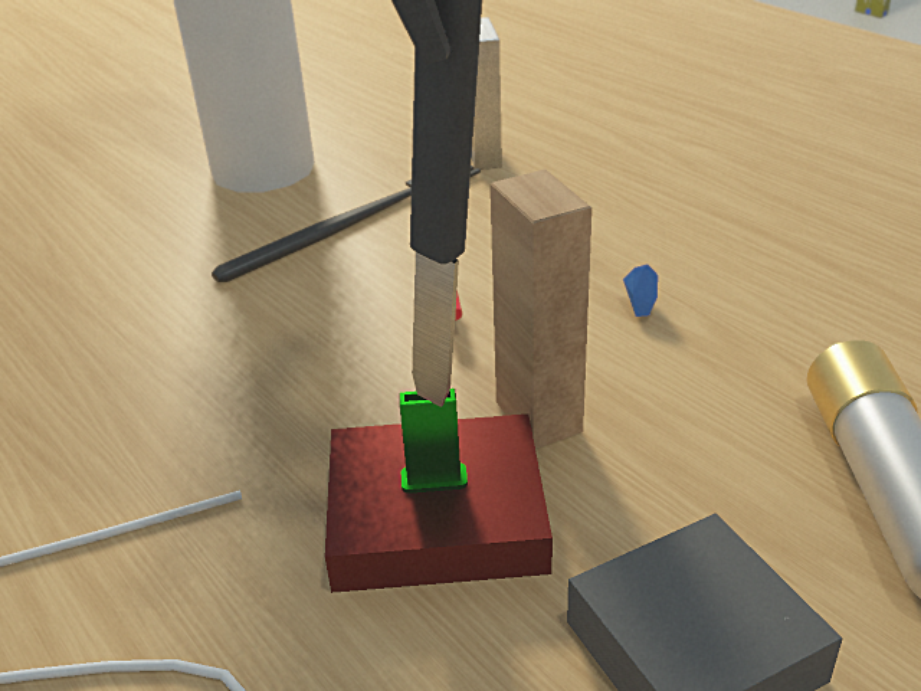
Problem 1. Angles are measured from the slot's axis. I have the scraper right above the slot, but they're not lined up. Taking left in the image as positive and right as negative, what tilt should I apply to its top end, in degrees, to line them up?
5.2°

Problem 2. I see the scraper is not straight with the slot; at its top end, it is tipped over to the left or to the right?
It is tipped to the right.

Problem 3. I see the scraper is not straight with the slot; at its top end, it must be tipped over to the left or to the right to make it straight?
It must be tipped to the left.

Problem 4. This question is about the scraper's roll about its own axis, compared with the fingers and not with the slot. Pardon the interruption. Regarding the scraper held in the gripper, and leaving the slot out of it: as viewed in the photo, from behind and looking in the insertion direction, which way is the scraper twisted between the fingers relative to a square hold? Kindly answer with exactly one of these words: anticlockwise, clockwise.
clockwise

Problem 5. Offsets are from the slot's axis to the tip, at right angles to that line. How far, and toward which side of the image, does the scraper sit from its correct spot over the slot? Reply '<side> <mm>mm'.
right 1mm

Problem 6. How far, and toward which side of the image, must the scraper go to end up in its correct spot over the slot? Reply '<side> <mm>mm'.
left 1mm

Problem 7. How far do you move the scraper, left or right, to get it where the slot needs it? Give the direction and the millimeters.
1 mm left

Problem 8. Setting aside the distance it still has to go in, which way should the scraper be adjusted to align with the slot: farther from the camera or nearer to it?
Farther

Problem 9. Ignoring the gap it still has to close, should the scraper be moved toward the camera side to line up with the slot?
No

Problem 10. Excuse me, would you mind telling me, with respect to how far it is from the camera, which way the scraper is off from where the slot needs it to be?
Too near the camera

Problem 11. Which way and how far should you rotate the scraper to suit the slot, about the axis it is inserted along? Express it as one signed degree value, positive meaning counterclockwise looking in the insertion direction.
+38.9°

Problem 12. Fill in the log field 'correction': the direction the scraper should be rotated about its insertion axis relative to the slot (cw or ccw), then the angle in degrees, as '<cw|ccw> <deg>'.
ccw 38.9

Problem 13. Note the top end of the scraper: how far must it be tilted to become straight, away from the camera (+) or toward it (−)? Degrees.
5.2°

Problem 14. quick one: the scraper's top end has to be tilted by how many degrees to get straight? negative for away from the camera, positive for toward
-5.2°
